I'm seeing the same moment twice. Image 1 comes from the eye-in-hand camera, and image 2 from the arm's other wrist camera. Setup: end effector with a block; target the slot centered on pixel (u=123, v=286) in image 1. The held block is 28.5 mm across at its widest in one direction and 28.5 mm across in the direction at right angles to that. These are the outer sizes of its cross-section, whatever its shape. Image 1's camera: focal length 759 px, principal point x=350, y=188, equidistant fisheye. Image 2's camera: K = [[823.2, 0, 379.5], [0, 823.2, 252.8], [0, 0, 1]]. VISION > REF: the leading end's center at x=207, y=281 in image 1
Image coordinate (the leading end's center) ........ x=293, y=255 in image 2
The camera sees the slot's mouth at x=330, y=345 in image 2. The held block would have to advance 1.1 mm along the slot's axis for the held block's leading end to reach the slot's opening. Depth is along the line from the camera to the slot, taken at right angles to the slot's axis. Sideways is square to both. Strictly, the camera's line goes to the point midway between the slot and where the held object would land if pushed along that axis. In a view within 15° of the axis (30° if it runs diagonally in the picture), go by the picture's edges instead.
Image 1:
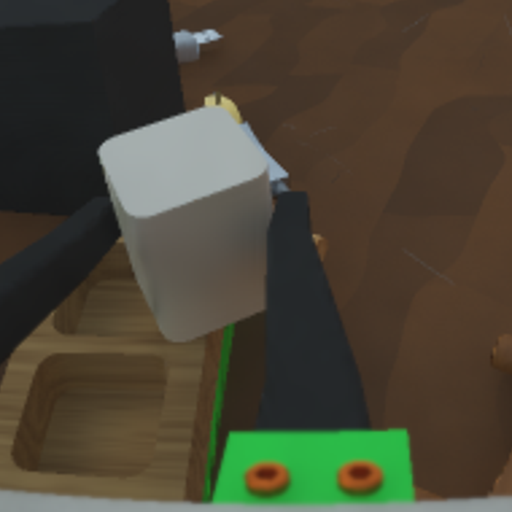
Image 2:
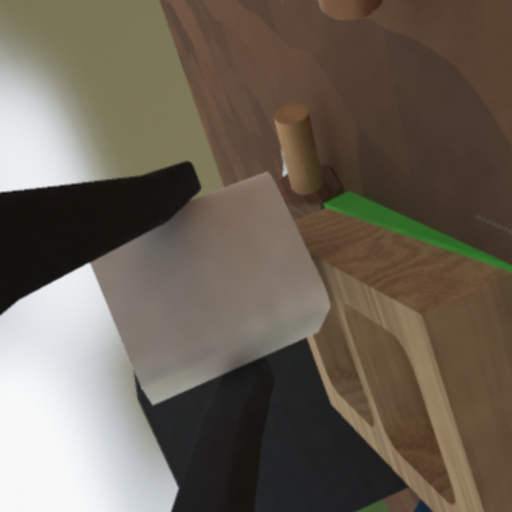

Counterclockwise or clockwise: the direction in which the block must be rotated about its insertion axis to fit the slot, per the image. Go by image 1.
clockwise
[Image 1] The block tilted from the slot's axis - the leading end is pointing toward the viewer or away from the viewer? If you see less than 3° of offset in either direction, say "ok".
ok
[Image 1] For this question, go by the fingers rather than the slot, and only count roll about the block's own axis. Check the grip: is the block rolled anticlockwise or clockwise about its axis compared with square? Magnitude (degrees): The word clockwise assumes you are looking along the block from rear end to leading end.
29° anticlockwise
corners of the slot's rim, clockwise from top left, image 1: x=79, y=242, x=194, y=240, x=175, y=336, x=47, y=335
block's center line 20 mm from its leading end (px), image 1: x=191, y=214
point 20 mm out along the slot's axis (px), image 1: x=101, y=221
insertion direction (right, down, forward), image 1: [0.03, 0.77, 0.63]
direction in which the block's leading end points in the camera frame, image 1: [0.03, 0.77, 0.63]
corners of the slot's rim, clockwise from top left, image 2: x=287, y=265, x=330, y=293, x=379, y=434, x=331, y=387
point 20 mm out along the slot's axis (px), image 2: x=238, y=386
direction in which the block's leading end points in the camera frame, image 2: [0.88, -0.37, 0.28]
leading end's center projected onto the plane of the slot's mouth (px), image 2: x=298, y=253
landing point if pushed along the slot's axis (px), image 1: x=207, y=285
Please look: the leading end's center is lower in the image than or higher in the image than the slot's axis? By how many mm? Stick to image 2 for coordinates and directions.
19 mm higher
